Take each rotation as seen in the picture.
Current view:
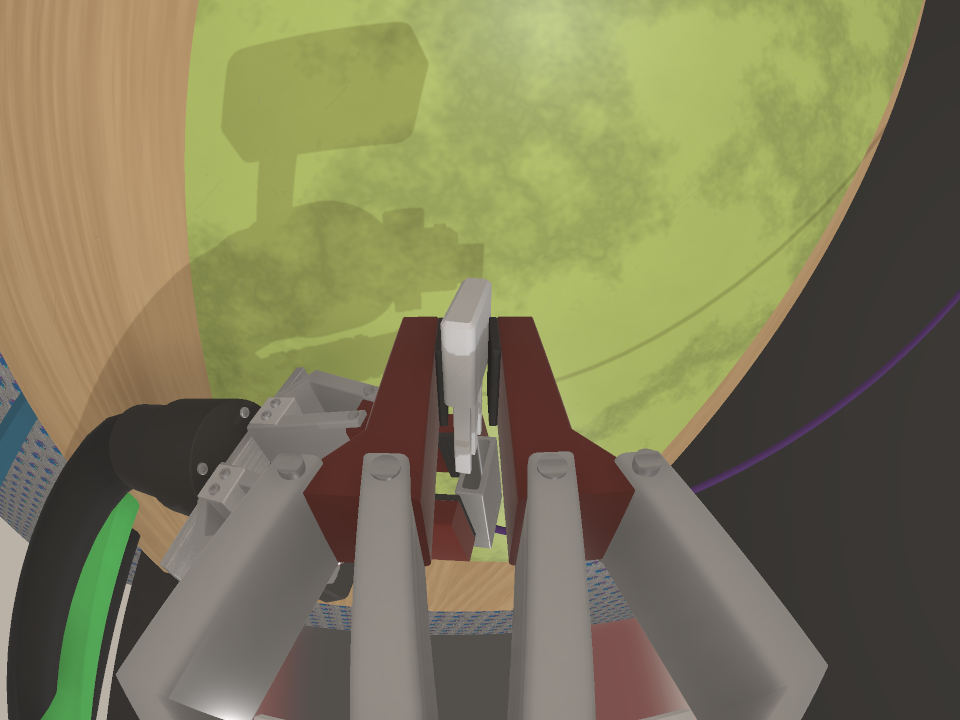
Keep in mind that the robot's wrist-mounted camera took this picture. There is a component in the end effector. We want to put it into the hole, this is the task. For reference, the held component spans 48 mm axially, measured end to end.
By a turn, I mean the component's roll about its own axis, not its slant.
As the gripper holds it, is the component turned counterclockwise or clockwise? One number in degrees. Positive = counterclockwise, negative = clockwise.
-12
